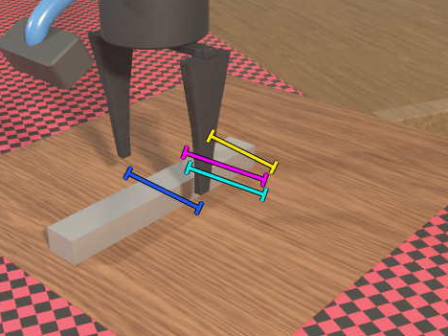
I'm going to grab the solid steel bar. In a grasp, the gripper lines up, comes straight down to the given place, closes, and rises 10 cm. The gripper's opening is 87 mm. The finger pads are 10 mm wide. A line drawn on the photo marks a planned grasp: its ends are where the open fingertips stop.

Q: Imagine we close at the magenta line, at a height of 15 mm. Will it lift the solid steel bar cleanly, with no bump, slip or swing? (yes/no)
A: no
